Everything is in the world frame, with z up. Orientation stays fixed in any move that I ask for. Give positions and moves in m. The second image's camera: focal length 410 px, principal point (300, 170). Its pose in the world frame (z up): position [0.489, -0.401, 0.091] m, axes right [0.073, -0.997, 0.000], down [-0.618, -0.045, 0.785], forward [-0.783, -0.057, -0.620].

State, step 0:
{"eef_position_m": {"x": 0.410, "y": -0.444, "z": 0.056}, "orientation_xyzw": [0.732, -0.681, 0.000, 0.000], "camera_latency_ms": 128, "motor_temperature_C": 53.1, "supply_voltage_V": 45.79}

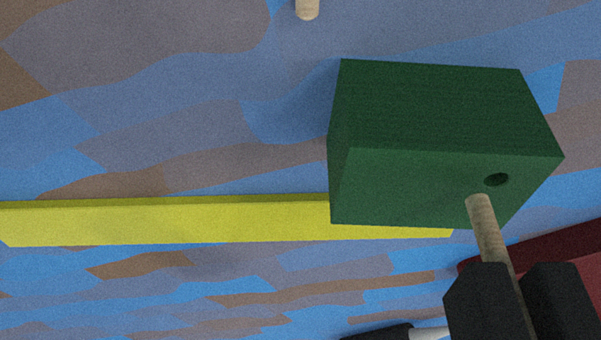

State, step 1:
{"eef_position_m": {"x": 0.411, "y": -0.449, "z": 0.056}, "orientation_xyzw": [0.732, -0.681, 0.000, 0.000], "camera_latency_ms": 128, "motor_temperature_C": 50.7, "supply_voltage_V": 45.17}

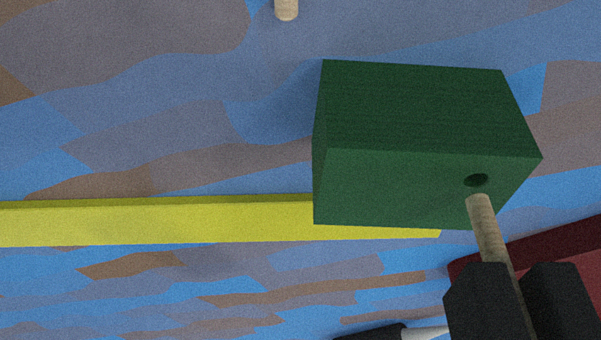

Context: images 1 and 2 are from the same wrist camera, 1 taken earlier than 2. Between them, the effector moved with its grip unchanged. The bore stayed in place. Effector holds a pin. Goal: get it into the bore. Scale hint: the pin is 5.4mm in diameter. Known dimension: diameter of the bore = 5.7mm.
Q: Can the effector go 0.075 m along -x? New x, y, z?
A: {"x": 0.336, "y": -0.449, "z": 0.056}
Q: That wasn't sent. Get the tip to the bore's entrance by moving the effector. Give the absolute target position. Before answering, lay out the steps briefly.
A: Now at {"x": 0.411, "y": -0.449, "z": 0.056}
Move by {"x": 0.002, "y": 0.000, "z": -0.003}
x: 0.411 + 0.002 = 0.413
y: -0.449 + 0.000 = -0.449
z: 0.056 - 0.003 = 0.053
So: {"x": 0.413, "y": -0.449, "z": 0.053}
